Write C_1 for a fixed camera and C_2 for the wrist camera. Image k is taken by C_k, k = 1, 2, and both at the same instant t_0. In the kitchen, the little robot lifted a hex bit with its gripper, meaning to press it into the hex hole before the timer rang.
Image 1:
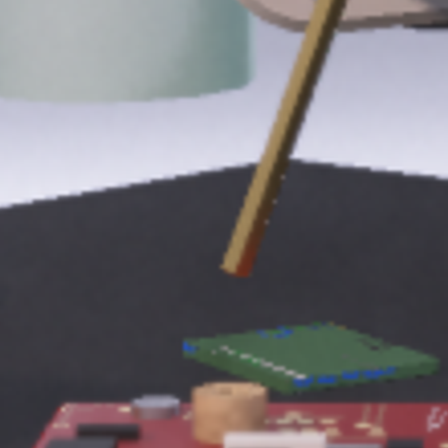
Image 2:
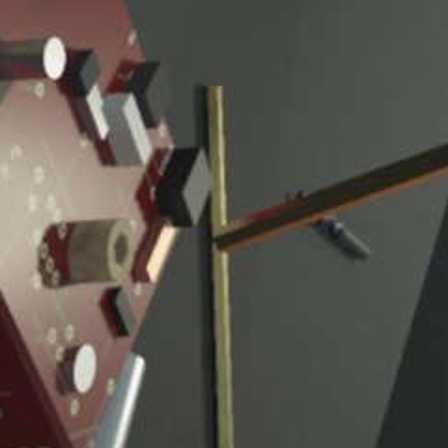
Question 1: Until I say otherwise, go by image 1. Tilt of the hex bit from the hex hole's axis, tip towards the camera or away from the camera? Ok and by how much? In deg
away, 3°
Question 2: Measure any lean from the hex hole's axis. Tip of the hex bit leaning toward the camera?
No
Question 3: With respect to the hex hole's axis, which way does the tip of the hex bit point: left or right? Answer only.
left
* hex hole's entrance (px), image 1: [230, 390]
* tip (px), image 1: [235, 272]
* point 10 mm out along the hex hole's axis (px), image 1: [229, 303]
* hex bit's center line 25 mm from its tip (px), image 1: [310, 60]
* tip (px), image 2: [219, 240]
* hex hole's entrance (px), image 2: [121, 249]
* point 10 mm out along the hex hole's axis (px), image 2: [195, 245]
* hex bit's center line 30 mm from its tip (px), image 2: [417, 168]
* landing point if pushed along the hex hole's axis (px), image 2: [119, 246]
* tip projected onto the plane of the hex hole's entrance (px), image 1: [236, 390]
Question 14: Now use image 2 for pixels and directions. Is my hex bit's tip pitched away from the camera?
Yes.
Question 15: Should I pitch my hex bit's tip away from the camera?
No.
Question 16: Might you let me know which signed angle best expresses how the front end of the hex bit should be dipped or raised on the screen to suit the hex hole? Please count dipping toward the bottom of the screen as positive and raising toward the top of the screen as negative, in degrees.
-14°
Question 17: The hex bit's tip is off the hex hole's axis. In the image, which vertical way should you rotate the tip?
Up
